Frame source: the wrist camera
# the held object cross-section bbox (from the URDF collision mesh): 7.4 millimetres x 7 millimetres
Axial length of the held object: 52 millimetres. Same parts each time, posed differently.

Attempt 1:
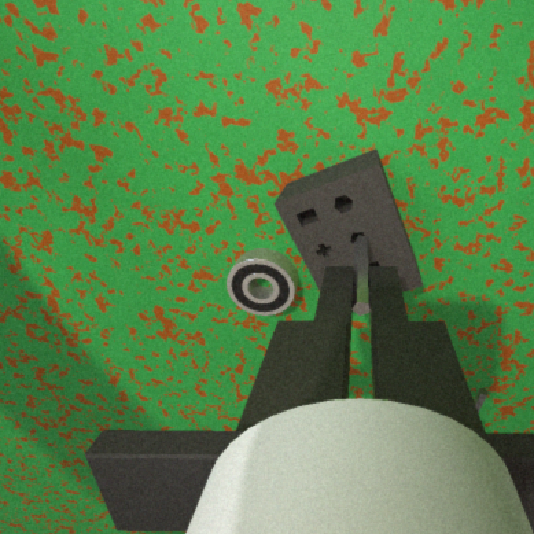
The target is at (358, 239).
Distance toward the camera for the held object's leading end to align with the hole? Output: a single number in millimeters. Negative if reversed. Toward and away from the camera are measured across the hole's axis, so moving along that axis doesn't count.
0.4
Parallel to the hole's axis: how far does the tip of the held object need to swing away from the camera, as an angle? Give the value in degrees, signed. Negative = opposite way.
4
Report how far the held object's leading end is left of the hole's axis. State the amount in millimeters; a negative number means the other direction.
-1.7
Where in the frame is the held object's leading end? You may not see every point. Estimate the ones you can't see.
(361, 241)
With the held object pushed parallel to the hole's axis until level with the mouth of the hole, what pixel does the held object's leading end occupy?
(361, 239)
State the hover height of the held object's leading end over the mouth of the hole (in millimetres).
1.5 mm

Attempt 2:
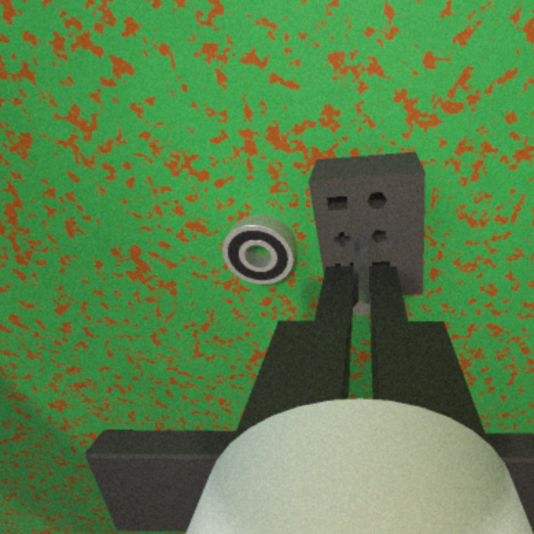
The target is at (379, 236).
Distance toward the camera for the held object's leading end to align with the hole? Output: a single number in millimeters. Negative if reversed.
0.5
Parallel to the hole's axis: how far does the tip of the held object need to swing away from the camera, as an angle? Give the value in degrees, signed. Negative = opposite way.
0
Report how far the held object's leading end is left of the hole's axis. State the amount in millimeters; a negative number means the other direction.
9.1
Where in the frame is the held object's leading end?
(362, 241)
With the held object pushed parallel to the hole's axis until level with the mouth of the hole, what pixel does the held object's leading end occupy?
(362, 238)
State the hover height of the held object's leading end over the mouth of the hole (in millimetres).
2.7 mm
